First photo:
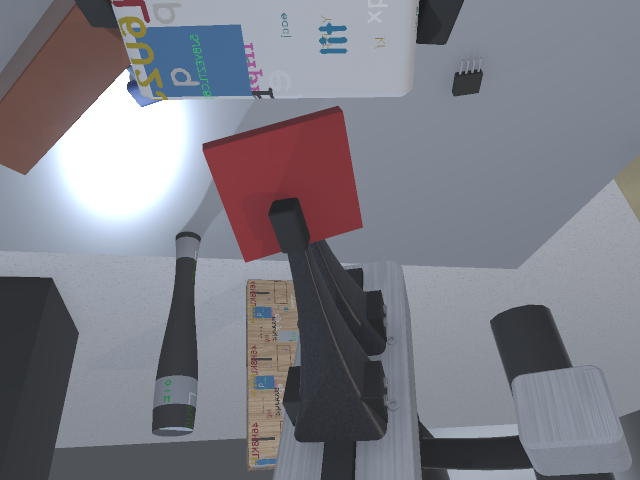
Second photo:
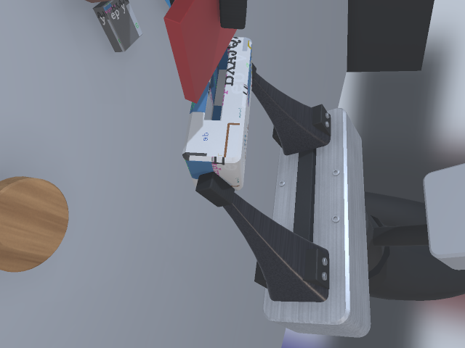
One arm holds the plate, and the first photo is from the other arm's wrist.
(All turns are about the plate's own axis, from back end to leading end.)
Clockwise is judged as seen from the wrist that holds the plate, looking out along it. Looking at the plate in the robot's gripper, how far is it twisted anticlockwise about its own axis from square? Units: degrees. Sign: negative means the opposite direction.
-19
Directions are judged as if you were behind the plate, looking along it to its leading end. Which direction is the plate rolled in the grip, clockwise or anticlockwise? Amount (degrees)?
Clockwise, 19 deg
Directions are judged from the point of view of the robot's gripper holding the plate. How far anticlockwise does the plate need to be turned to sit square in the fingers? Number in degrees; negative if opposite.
19
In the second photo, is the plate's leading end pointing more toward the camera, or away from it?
Away
